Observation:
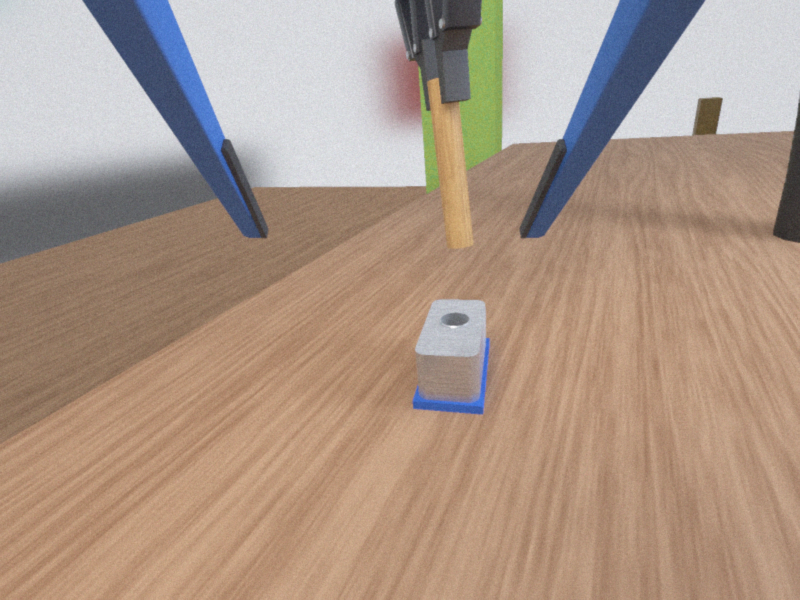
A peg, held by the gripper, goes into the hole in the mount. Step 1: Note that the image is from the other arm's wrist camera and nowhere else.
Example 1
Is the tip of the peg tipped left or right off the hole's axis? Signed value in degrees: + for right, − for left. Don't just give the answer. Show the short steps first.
Tip at (460, 245)
50 mm back along its center line: (451, 169)
If it were straight, that would be at (457, 169)
The difference has a component of 5.9 px left
At about 1.59 px/mm, that's 5.9 / 1.59 = 3.7 mm
Its back end leans asin(3.7 / 50) = 4° that way, so its tip points right
Answer: 4
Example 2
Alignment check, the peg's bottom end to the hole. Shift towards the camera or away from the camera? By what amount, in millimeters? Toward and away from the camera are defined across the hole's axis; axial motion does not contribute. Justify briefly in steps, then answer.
Tip at (460, 245), hole at (454, 319)
Gap along the axis ≈ 45.5 mm
Pushed straight in, it lands at (462, 306)
Its miss has a component of 12.5 px away from the camera
Scale that way ≈ 0.65 px/mm
Offset = 12.5 / 0.65 = 19.2 mm
Answer: 19.2 mm towards
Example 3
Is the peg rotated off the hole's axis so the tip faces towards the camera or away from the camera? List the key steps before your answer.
If it were straight, the peg would be seen about 72° from end-on
It's seen about 80° from end-on
Its back end leans 80 - 72 = 8° away from the camera, so its tip points towards the camera
Answer: towards
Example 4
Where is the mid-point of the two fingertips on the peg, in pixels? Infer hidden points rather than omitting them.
(447, 105)
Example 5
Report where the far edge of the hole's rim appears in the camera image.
(454, 312)
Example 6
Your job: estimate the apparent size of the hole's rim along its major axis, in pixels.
29
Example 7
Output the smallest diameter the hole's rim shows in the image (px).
13
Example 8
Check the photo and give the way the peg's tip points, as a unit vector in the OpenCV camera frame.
[0.15, 0.95, 0.27]
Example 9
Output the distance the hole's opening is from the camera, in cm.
30.2 cm
